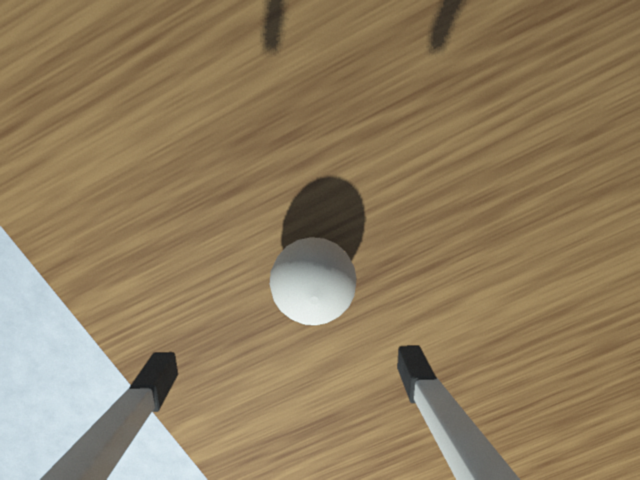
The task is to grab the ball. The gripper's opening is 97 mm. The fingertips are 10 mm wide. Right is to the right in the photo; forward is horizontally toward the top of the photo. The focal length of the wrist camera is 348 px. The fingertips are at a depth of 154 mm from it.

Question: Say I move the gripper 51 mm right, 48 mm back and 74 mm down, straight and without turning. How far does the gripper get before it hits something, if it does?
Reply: All the way

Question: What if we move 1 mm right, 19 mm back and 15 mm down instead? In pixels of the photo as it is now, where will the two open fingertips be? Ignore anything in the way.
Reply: (194, 376) and (388, 370)

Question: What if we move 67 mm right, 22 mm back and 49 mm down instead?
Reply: (324, 340) and (484, 336)

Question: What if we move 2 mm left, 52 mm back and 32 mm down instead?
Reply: (205, 405) and (375, 400)

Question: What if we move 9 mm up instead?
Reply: (169, 378) and (402, 371)

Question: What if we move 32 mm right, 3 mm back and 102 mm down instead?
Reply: (273, 277) and (406, 274)

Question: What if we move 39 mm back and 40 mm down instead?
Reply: (210, 377) and (376, 372)

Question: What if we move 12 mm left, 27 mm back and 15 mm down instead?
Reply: (170, 391) and (363, 385)

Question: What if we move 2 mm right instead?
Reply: (182, 363) and (402, 357)
